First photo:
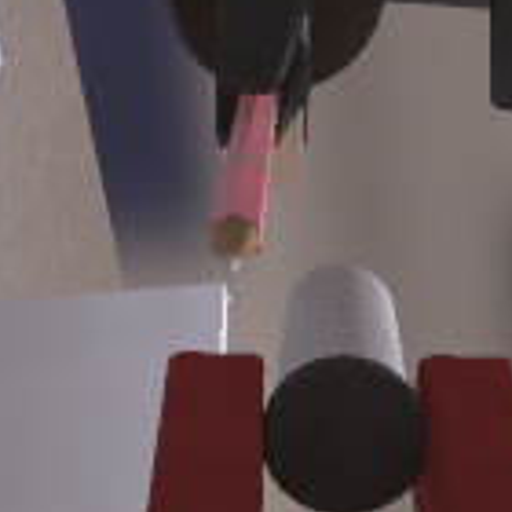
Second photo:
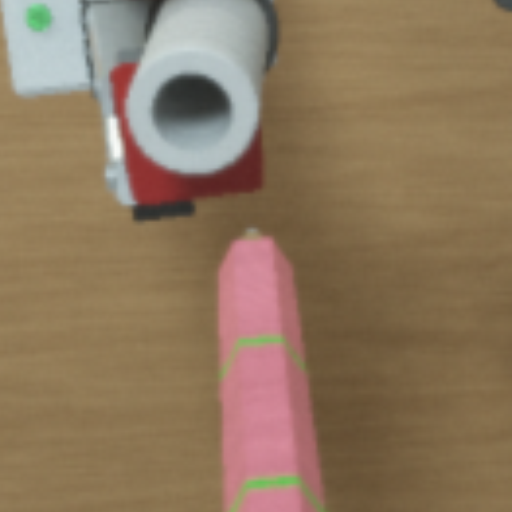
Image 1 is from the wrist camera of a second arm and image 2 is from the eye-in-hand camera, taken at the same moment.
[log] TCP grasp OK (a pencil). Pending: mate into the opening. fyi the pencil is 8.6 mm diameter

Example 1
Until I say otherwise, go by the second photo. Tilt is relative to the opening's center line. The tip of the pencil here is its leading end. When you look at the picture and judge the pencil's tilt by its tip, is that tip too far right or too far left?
The tip is too far left.

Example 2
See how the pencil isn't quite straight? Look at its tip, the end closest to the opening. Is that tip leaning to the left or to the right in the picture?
Left

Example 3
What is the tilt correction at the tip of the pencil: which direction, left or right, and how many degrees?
Right, 4°

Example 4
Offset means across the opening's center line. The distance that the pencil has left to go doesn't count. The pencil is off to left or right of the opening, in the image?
Right

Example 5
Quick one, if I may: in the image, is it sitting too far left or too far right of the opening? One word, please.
right

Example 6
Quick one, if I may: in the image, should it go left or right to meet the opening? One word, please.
left

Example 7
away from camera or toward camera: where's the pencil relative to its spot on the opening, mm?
away from camera, 13.6 mm

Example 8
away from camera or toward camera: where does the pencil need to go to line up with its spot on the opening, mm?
toward camera, 13.6 mm
